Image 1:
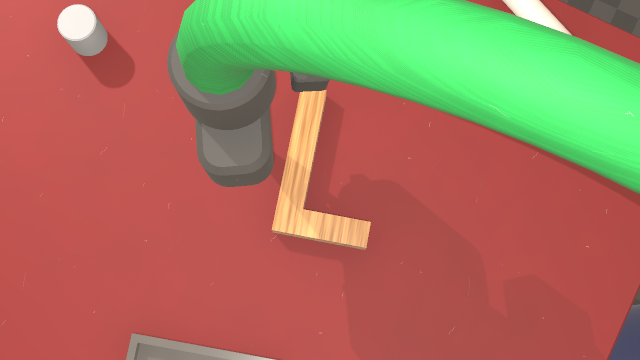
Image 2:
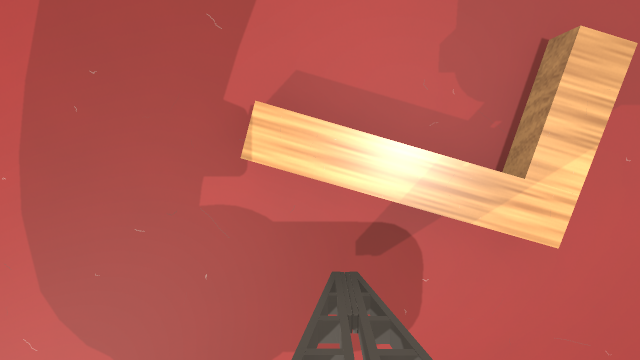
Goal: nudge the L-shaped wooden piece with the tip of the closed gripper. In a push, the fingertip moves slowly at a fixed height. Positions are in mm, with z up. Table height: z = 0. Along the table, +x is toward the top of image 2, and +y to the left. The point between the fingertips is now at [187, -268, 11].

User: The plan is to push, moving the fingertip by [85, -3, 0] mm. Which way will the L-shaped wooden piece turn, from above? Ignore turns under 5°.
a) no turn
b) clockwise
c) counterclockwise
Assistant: b

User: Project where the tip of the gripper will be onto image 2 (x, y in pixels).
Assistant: [354, 56]

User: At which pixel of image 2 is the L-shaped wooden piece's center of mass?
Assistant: [453, 156]
